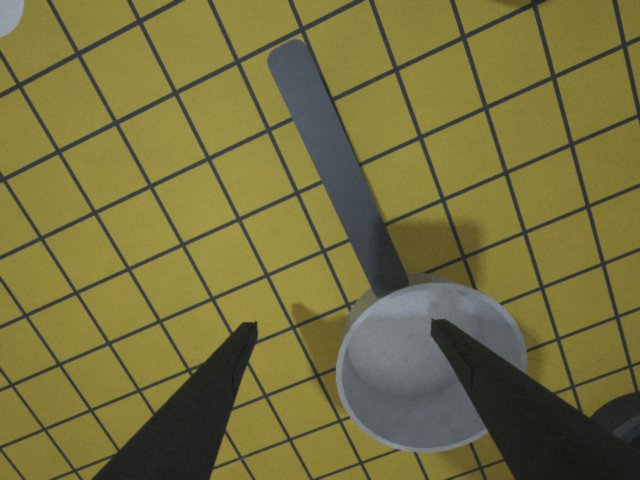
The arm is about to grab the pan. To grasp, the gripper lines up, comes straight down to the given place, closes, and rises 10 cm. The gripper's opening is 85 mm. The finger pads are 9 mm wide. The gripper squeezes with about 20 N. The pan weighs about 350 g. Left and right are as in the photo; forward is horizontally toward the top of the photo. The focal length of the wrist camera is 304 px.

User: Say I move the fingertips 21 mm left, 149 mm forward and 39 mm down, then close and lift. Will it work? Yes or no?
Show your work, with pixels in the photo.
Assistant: Open fingertips: [220, 27] and [384, 23]
Their height above the table: 29 mm
Way in: clear.
Between the pads: nothing. They close 4 mm to the side of it.
Answer: No

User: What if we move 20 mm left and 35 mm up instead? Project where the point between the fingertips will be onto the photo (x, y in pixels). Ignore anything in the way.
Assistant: [296, 373]

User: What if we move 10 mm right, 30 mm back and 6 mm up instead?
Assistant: [365, 389]

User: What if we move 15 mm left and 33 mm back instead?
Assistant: [314, 386]
